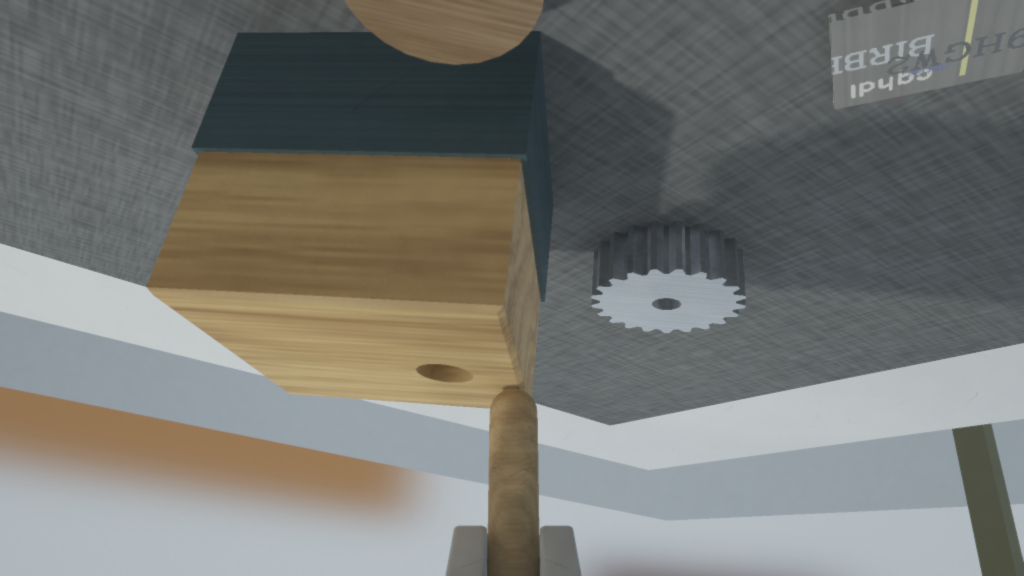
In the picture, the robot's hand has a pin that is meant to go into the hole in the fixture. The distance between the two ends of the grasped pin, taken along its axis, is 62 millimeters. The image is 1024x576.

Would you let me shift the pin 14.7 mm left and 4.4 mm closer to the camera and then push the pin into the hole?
Not yet. Swing the pin's back end 6 degrees left and 2 degrees closer to the camera, pivoting on its tip. Then make that move, and slide it straight in.
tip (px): x=513, y=389
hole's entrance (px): x=444, y=373
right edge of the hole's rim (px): x=473, y=377
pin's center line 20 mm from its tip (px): x=513, y=487
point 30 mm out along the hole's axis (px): x=420, y=527
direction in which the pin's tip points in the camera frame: [0.00, -0.91, 0.40]
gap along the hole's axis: 0.3 mm
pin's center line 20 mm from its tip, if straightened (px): x=503, y=486
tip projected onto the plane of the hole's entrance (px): x=513, y=388
